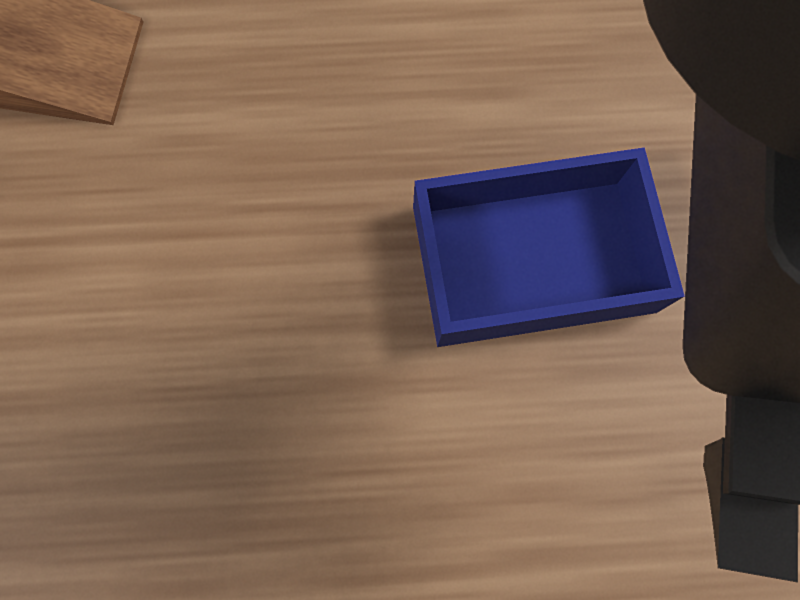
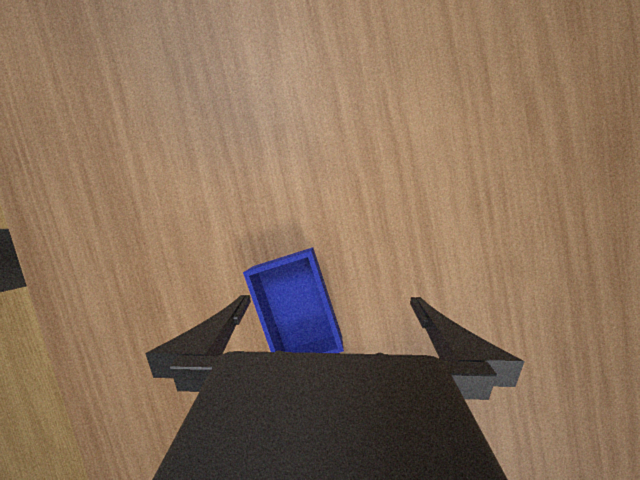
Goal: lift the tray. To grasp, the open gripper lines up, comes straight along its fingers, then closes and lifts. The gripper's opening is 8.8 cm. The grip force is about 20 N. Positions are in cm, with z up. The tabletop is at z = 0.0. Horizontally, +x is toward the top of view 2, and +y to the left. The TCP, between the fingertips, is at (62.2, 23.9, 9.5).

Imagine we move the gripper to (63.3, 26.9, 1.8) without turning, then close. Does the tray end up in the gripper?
No

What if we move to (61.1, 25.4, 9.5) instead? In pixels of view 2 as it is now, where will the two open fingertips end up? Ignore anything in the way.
(224, 317) and (381, 319)

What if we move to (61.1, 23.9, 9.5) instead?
(251, 317) and (409, 319)

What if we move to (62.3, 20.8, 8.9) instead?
(307, 293) and (462, 294)

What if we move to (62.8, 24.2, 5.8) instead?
(262, 272) and (387, 273)

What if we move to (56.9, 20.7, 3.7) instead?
(314, 337) and (424, 340)

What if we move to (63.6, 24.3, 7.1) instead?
(256, 264) and (392, 265)

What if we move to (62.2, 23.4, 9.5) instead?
(259, 298) and (420, 300)

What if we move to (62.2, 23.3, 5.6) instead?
(275, 280) and (400, 281)
